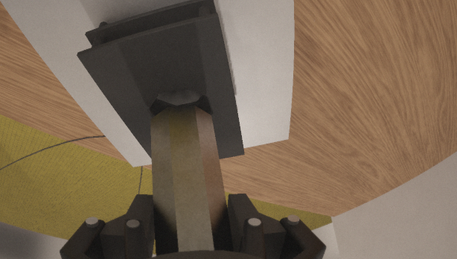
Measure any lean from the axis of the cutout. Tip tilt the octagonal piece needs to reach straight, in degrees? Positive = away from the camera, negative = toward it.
+2°
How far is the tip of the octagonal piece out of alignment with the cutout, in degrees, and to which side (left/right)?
3 degrees, left
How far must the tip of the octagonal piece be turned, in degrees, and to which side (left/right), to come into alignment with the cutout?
3 degrees, right
